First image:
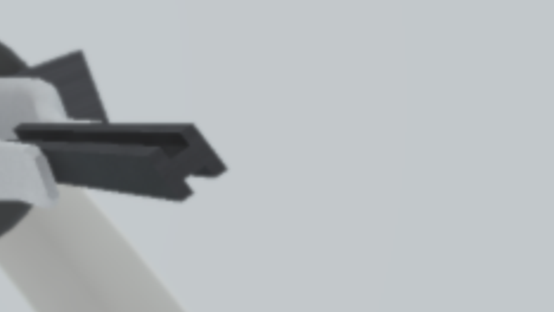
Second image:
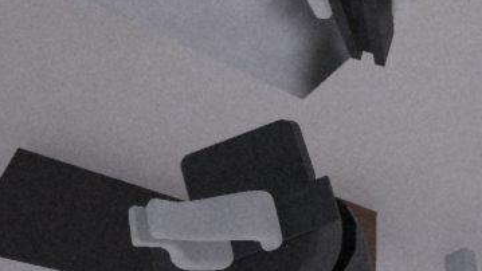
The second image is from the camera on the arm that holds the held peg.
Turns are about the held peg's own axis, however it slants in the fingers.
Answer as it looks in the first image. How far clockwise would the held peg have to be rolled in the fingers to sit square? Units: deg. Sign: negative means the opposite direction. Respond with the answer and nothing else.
16

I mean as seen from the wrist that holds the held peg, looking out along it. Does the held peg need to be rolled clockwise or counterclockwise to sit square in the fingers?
counterclockwise

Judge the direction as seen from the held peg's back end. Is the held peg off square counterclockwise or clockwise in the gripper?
clockwise

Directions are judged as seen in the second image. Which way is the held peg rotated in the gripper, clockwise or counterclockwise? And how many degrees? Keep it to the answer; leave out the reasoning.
16° clockwise
